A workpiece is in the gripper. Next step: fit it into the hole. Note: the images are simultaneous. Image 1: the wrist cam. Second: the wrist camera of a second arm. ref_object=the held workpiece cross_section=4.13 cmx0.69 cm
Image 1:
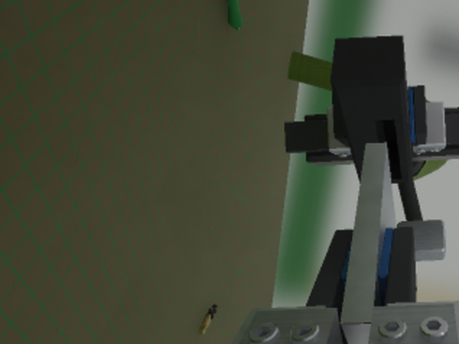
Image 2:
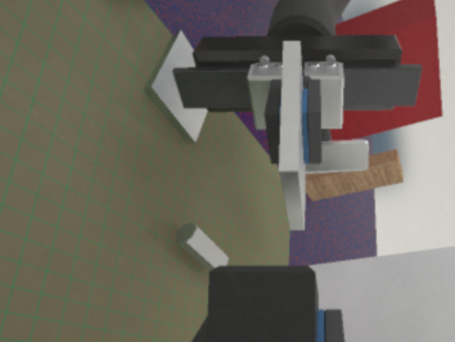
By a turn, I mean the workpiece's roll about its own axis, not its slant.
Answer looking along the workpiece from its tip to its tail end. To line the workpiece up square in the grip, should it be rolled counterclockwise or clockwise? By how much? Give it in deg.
0°
